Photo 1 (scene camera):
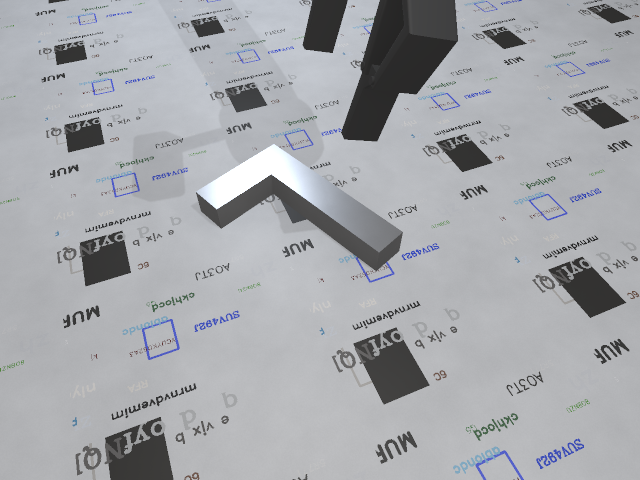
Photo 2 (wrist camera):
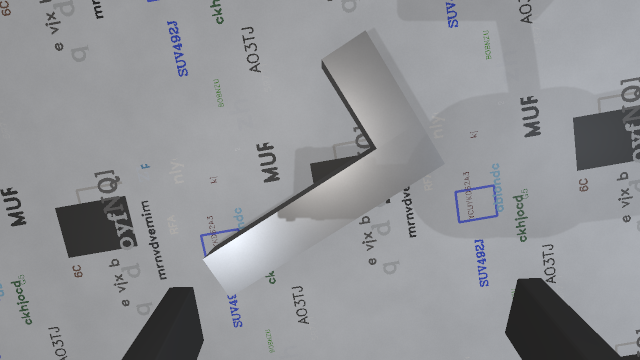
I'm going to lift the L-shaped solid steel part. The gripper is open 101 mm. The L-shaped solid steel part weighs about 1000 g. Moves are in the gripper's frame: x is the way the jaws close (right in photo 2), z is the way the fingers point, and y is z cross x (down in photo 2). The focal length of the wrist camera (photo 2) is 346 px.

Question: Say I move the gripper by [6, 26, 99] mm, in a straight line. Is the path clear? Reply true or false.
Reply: false

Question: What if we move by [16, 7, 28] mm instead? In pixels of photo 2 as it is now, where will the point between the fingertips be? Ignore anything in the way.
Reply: [386, 274]

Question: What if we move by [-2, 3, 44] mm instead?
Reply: [341, 244]
